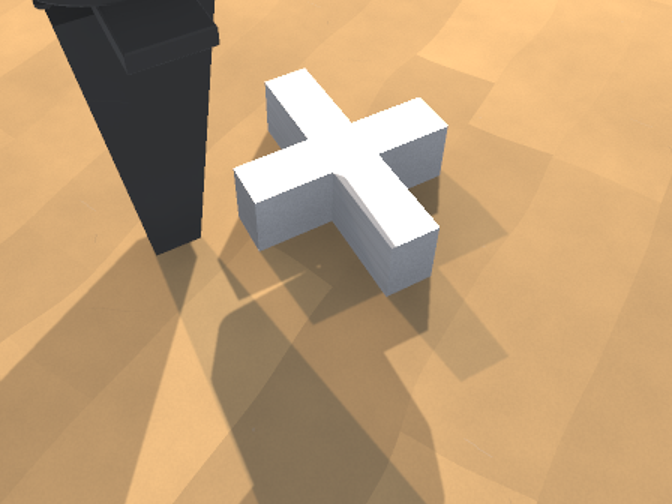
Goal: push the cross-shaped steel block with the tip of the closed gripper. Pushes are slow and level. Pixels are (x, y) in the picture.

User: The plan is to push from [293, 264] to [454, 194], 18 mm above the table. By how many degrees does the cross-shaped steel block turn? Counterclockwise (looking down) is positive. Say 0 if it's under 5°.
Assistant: 47
